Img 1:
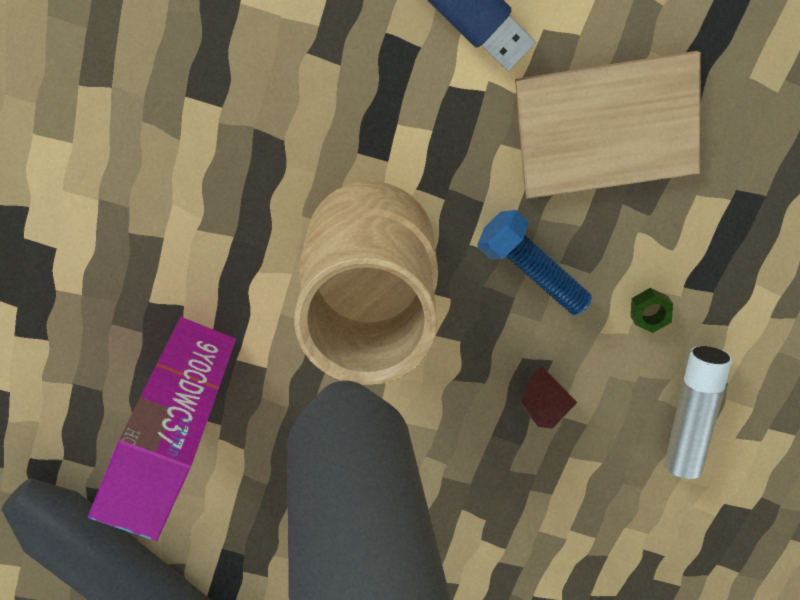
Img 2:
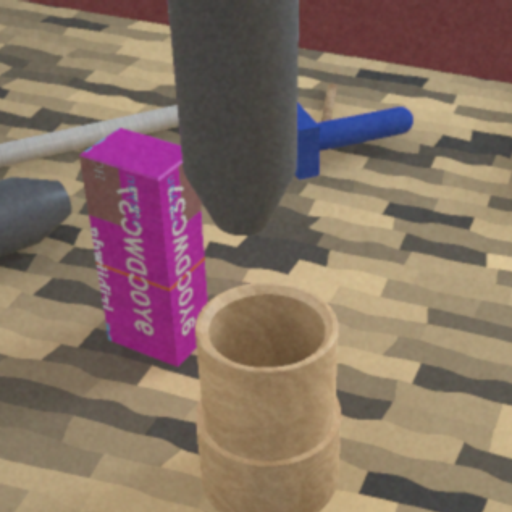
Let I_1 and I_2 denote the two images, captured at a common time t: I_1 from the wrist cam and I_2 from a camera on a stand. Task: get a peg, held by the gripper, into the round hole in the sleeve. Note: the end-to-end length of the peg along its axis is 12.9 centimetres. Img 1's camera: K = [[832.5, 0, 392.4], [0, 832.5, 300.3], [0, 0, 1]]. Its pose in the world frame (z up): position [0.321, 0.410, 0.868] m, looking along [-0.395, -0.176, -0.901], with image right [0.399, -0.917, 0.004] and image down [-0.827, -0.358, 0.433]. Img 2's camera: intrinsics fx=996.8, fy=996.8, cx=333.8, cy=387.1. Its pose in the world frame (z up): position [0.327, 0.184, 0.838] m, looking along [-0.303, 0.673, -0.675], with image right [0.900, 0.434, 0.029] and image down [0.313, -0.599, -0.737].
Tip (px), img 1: [344, 406]
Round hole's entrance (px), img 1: [365, 324]
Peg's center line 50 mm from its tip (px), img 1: [361, 544]
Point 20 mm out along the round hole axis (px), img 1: [363, 360]
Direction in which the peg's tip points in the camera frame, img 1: [-0.12, -0.42, 0.90]
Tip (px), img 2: [241, 217]
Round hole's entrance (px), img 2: [267, 324]
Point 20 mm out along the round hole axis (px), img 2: [265, 265]
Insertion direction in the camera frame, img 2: [-0.03, 0.74, 0.68]
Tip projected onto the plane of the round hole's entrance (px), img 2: [245, 312]
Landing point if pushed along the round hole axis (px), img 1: [349, 345]
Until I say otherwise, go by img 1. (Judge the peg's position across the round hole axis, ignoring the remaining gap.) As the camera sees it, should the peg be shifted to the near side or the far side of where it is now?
the near side
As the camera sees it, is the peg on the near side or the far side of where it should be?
the far side
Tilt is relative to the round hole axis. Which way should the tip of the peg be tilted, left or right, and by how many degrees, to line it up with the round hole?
Right, 7 degrees
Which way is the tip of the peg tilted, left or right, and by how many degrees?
Left, 7 degrees
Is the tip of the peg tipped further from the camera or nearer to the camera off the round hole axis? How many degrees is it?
Further, 1°
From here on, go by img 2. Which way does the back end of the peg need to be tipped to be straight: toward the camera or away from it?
The back end needs to be tipped away from the camera.
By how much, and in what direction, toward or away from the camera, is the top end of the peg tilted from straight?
7° toward the camera
